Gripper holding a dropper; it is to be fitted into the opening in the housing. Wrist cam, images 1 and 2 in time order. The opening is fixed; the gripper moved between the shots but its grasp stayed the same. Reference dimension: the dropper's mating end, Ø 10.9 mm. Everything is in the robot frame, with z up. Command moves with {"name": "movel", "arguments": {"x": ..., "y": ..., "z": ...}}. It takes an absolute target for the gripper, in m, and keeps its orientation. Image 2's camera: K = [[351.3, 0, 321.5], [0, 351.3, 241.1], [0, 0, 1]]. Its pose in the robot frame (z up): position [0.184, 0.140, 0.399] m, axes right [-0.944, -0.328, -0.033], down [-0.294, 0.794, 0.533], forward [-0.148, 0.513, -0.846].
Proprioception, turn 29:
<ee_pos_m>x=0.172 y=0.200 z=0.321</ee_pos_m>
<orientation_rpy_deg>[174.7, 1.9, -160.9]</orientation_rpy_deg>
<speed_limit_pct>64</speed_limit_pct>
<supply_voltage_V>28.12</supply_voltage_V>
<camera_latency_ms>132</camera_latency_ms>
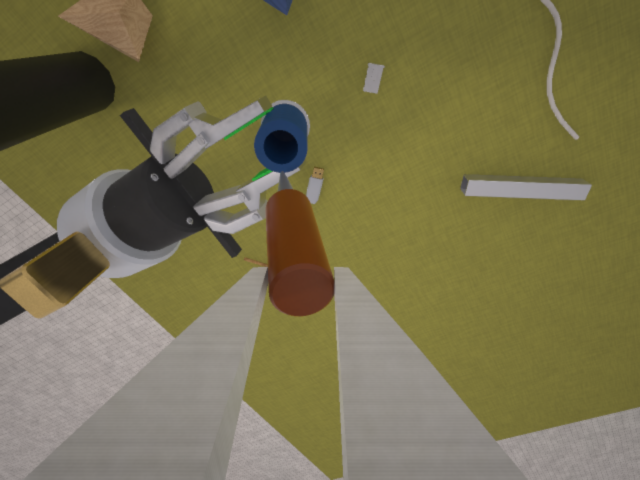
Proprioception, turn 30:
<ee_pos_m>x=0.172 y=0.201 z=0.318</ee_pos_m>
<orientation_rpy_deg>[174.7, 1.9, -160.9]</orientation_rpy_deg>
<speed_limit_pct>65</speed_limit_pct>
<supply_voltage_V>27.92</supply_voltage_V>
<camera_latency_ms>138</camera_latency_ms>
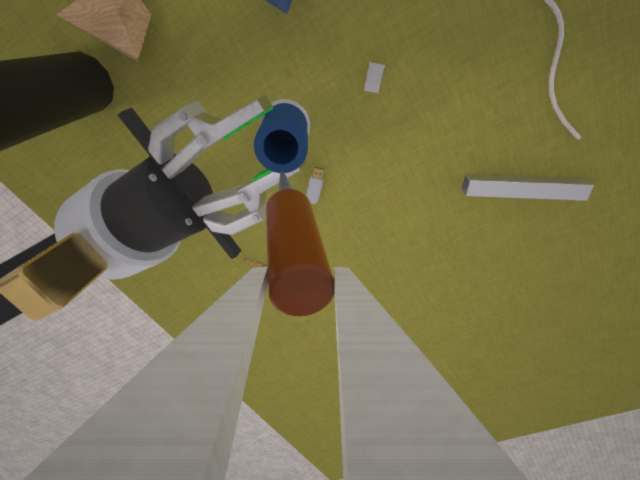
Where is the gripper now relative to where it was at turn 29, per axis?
x=0.000 y=0.001 z=-0.003

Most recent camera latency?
138 ms
